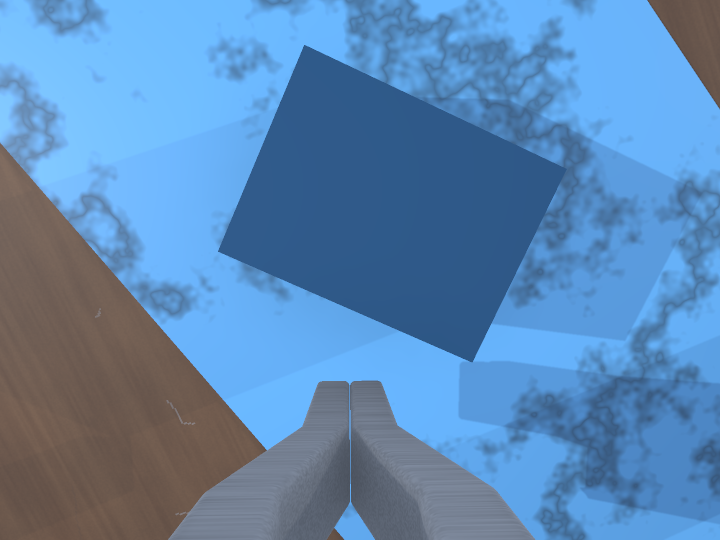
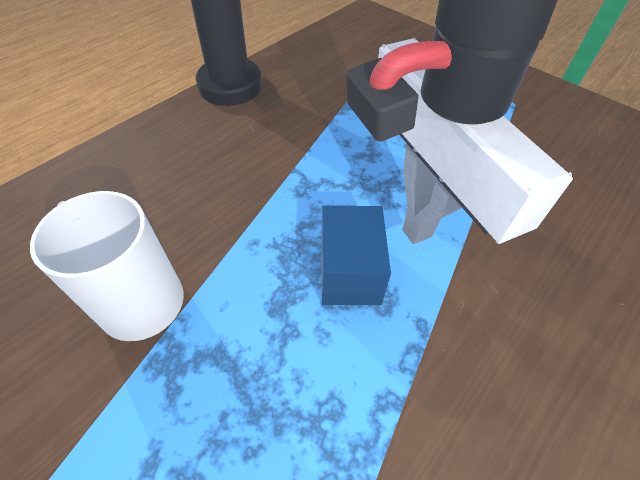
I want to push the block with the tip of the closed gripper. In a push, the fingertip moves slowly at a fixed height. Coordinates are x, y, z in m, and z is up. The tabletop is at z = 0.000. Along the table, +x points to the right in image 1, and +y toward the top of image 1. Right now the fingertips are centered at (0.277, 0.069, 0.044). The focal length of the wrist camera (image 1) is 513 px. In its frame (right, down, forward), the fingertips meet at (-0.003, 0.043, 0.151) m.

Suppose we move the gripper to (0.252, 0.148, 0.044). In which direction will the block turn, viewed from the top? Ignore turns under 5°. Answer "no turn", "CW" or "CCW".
CW

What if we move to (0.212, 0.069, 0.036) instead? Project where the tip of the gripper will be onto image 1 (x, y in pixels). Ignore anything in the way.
(136, 407)

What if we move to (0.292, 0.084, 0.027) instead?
(396, 349)
